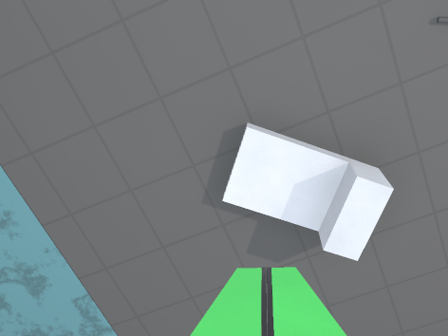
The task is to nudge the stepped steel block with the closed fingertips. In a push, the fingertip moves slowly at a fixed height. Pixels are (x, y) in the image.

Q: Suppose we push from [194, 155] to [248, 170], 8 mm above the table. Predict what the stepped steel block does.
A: It slides along with almost no turn.
